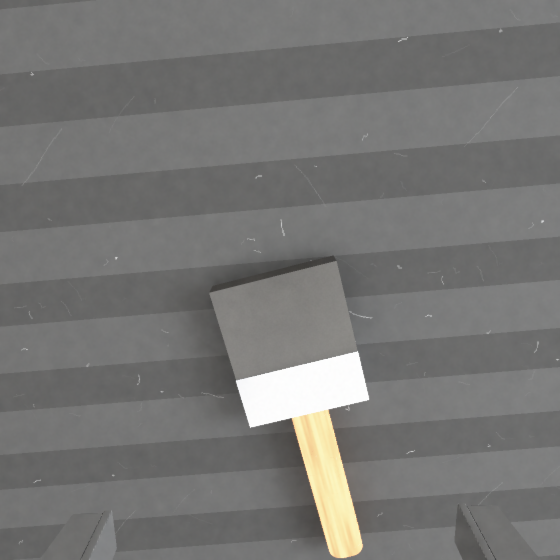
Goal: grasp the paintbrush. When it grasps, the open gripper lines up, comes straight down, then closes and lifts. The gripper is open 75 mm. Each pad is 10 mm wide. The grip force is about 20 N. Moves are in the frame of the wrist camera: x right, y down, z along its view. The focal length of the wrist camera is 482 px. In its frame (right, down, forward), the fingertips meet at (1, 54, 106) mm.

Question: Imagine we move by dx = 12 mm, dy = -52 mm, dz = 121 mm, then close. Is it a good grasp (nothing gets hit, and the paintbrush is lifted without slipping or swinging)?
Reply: No

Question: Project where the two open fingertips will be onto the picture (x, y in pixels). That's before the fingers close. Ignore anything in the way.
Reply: (227, 286) and (386, 283)
